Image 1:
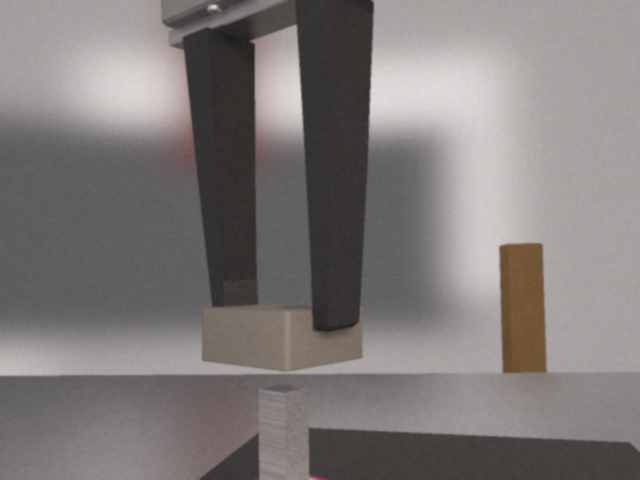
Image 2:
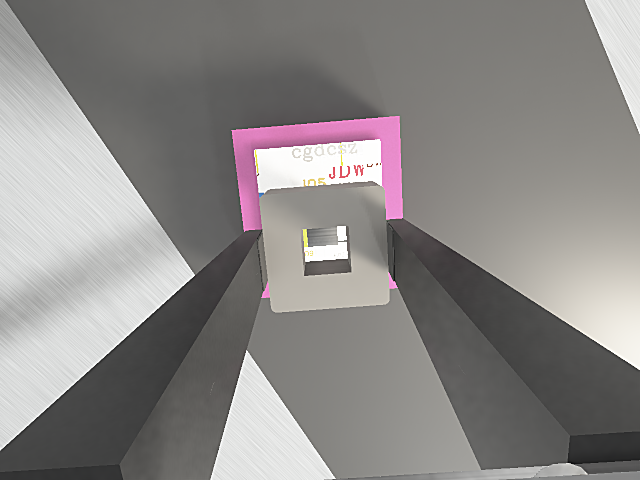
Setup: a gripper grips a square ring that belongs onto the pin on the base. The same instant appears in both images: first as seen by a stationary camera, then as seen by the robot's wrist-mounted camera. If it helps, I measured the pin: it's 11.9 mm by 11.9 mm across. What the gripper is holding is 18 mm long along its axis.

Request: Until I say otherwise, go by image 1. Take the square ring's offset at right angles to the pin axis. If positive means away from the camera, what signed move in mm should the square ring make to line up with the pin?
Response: +1 mm
